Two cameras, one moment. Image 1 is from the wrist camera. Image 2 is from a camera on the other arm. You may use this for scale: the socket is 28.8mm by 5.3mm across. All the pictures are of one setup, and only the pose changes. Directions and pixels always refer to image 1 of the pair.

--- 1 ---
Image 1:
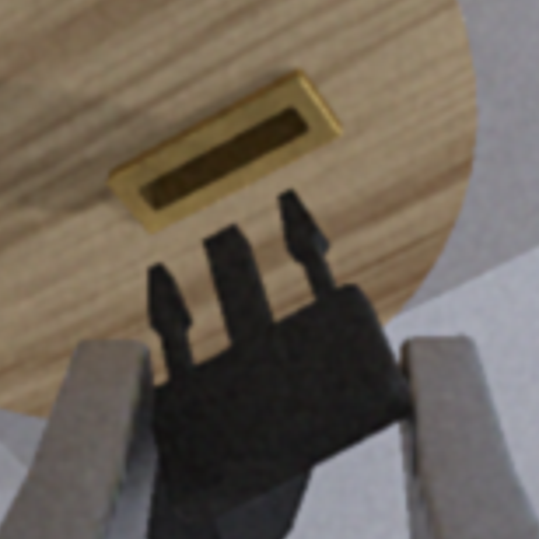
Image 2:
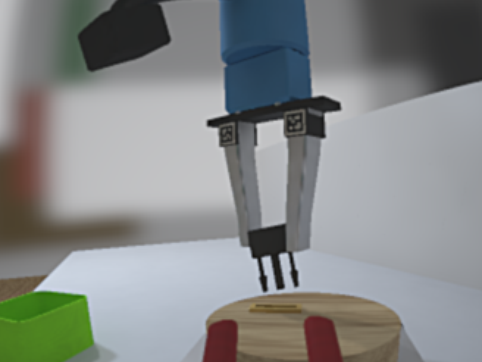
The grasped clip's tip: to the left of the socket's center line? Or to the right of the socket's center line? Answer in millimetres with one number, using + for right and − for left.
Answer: 1.5

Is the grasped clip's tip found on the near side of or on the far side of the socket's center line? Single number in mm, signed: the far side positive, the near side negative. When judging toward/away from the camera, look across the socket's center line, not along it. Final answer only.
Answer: 7.0
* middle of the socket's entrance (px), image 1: (221, 160)
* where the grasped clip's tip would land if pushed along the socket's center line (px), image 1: (228, 199)

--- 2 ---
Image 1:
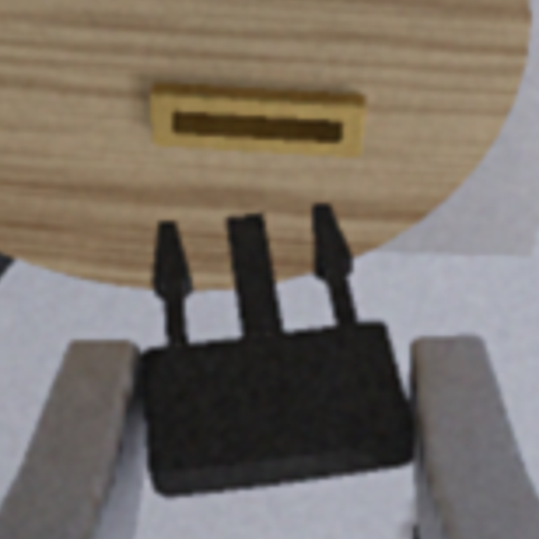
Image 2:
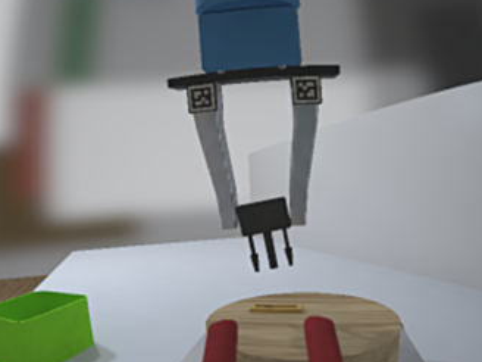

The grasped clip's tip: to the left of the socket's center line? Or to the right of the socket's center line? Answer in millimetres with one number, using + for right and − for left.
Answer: -0.6

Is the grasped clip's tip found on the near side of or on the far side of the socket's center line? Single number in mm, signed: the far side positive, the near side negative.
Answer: -6.7
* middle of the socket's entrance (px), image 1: (257, 127)
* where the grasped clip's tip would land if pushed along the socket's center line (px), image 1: (255, 97)

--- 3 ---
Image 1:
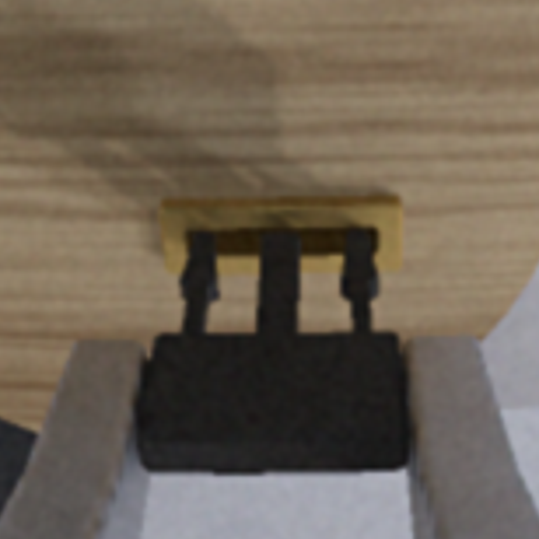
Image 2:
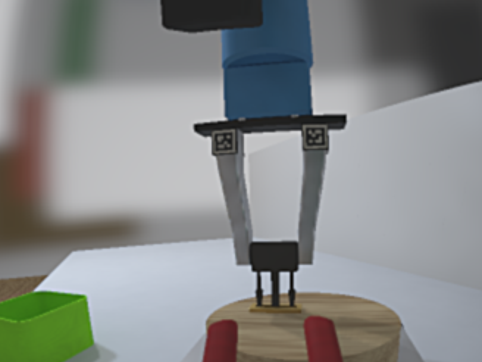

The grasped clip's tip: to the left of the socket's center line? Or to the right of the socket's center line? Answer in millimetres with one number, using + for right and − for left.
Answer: 0.0

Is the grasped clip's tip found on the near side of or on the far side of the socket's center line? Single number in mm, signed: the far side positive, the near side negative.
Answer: 0.0
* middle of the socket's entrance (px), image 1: (281, 242)
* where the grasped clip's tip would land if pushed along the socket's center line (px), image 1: (281, 242)

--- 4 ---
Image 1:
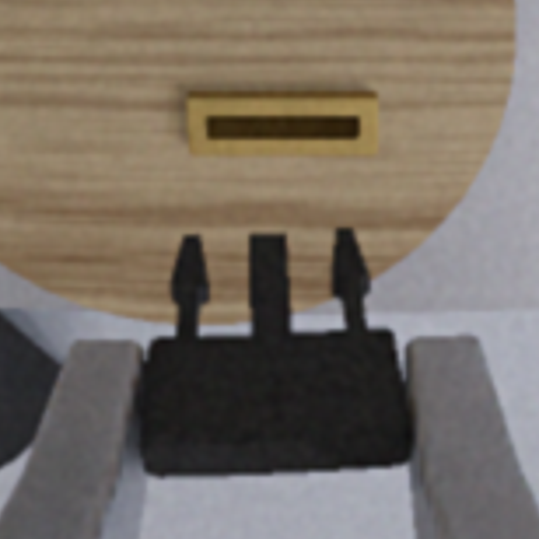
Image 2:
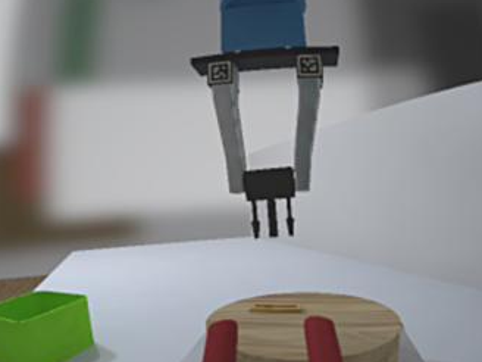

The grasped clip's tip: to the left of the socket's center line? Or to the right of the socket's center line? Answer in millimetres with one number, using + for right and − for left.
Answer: -1.1

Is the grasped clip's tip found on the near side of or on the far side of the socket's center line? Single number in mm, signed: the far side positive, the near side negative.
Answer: -5.4
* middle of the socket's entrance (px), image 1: (282, 127)
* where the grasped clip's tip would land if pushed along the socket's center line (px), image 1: (278, 101)

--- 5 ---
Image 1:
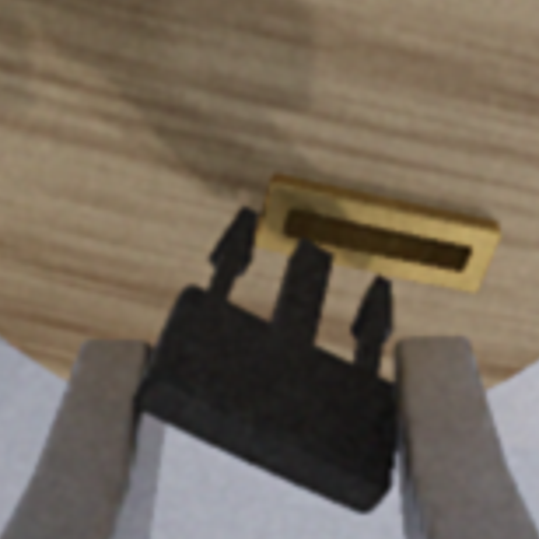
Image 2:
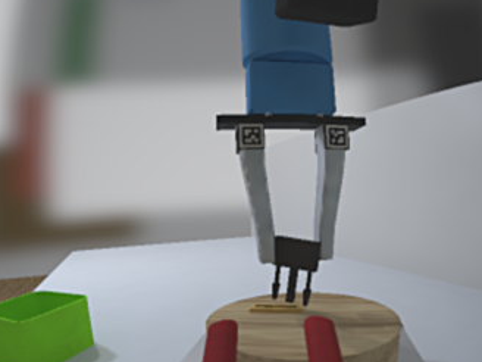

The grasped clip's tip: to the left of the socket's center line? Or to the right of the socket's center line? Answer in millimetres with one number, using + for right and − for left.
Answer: -10.0

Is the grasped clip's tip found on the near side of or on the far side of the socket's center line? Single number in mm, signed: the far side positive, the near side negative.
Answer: 0.6
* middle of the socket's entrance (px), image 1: (378, 241)
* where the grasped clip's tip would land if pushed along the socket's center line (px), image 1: (311, 247)

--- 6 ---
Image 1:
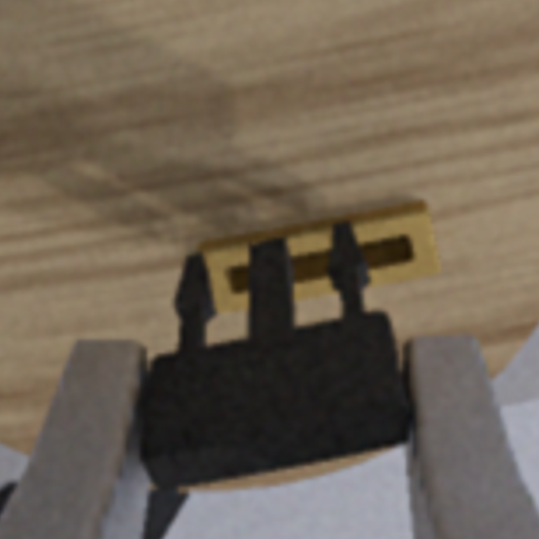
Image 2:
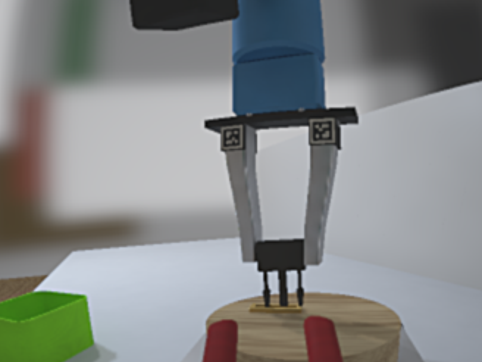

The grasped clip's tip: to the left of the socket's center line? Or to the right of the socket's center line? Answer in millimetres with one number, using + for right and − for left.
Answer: -7.3

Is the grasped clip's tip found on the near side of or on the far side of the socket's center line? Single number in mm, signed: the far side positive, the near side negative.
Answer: -3.9
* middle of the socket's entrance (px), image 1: (319, 265)
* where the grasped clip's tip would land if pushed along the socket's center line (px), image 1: (270, 243)
